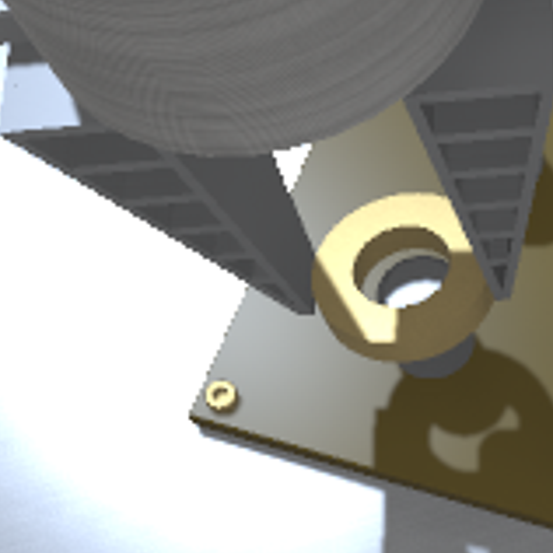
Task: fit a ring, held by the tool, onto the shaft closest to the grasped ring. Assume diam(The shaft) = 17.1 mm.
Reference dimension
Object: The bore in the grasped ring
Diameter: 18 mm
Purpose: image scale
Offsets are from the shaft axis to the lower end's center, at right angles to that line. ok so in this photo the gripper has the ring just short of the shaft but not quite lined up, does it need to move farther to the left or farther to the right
farther to the right
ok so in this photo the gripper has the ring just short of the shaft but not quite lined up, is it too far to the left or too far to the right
too far to the left
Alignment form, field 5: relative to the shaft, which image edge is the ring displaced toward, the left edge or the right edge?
Left edge
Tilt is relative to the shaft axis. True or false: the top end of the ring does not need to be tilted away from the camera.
True
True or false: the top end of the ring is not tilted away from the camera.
False
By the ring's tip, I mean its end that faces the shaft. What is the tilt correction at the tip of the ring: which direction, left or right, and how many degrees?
Left, 4°
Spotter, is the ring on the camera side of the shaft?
Yes
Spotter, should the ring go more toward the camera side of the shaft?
No
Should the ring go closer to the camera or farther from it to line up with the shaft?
Farther
